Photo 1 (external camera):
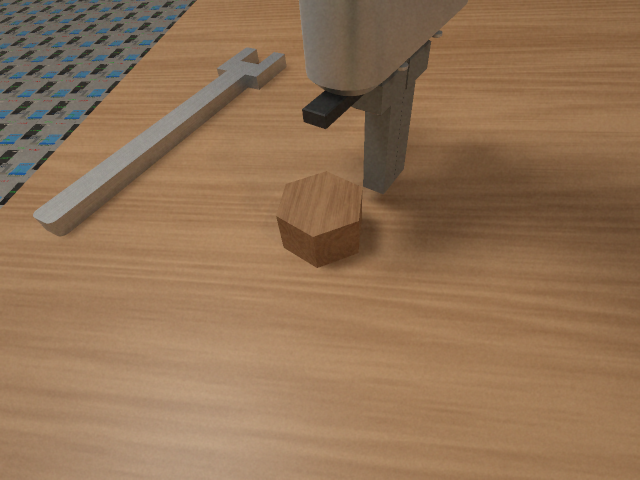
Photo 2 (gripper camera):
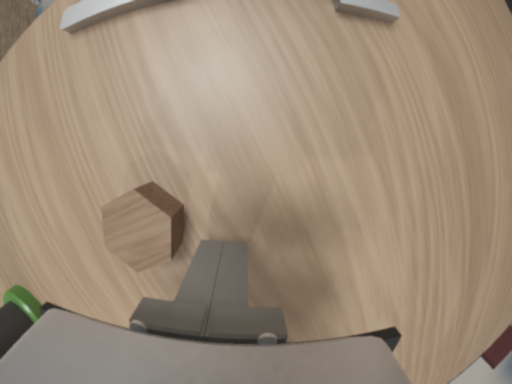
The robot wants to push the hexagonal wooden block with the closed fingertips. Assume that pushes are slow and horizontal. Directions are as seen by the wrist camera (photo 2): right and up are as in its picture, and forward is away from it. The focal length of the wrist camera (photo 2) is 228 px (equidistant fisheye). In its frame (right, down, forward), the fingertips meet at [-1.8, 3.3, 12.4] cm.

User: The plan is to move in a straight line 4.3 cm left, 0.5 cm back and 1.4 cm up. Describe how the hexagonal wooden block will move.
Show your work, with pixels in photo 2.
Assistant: The push goes from [224, 251] to [149, 226].
In photo 2, it goes mostly left.
The center of mass is at [144, 225].
The push's line passes through the center of mass.
Pushing left, through the center of mass, slides it with almost no turn.
Answer: It slides along with almost no turn.

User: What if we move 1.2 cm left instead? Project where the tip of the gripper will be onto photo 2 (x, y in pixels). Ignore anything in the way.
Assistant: [203, 250]

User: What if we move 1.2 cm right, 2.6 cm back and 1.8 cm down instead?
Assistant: [242, 300]
